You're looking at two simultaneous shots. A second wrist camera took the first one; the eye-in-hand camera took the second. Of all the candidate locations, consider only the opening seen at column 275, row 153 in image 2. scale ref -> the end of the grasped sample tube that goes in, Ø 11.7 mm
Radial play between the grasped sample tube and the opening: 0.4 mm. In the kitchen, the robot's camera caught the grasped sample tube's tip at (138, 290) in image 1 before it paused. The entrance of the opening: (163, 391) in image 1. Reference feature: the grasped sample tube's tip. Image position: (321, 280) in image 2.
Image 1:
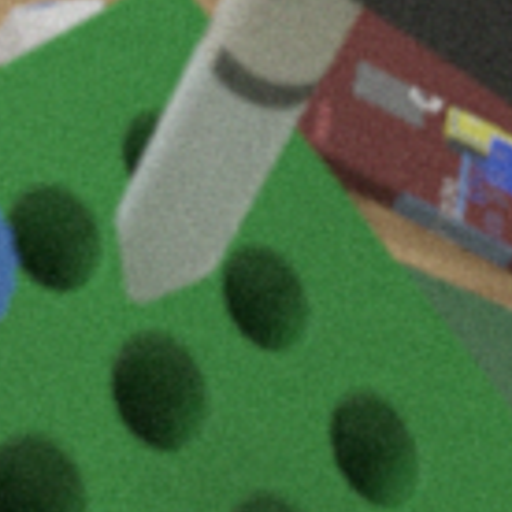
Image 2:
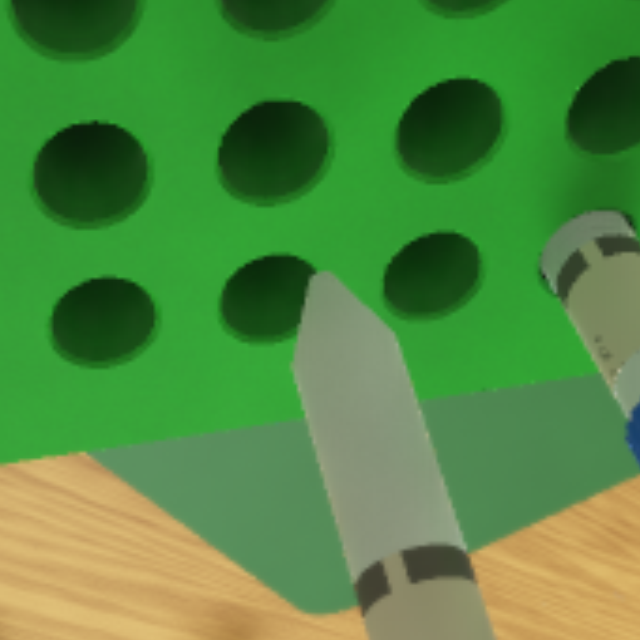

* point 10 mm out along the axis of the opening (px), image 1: (205, 357)
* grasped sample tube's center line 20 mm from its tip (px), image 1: (198, 176)
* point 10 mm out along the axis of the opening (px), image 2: (297, 205)
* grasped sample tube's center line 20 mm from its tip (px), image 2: (366, 427)
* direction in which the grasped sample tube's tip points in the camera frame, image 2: [-0.22, -0.86, 0.46]
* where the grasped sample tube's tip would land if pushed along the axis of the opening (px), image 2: (297, 223)
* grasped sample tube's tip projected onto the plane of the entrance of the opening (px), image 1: (95, 329)

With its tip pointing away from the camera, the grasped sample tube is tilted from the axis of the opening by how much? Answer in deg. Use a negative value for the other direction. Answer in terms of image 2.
-12

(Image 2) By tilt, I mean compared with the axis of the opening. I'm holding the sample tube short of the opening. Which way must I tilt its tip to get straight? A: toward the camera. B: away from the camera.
B

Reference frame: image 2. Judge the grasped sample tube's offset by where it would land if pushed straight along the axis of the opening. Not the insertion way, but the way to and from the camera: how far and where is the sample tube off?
10.1 mm too far from the camera

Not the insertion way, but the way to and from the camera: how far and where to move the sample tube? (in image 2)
10.1 mm closer to the camera

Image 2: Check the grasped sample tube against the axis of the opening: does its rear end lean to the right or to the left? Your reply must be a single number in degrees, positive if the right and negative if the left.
-5

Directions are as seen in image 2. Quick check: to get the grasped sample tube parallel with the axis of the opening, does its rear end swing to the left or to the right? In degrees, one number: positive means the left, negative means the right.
-5
